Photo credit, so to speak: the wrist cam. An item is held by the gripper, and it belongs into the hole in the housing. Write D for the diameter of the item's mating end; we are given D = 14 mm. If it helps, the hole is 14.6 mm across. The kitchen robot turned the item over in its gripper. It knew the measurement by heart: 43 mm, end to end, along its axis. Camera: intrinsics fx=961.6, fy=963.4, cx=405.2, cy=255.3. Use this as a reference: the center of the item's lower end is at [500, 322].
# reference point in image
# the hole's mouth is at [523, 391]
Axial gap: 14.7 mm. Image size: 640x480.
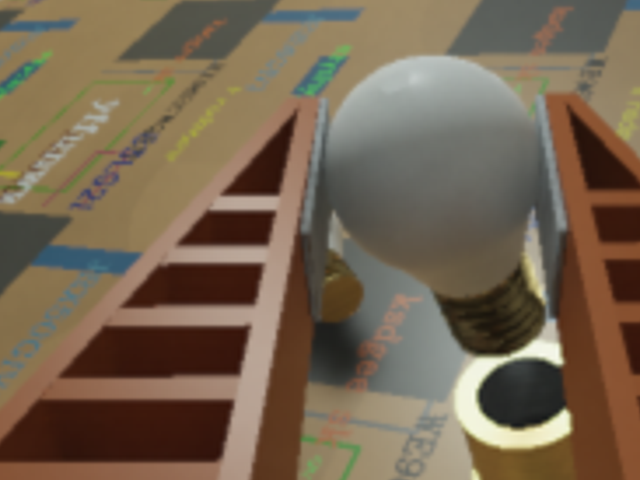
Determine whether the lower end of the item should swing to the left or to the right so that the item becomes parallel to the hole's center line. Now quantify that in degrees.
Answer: left, 6.8°

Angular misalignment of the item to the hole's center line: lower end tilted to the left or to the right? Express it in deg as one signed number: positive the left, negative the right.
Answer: -6.8

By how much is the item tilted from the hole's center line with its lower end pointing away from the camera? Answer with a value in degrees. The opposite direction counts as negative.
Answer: 4.9

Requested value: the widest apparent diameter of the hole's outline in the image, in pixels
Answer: 98 px

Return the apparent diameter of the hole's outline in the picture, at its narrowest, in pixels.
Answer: 73 px

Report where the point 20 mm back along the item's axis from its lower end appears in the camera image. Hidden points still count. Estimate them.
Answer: [457, 224]

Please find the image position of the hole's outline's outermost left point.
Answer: [475, 402]

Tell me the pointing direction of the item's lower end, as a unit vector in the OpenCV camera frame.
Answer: [0.34, 0.66, 0.67]

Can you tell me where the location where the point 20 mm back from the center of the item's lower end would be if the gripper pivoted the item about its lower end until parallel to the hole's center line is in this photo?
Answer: [473, 210]

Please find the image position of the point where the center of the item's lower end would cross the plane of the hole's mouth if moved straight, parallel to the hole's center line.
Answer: [517, 392]

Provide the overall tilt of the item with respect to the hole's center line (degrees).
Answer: 8.4°
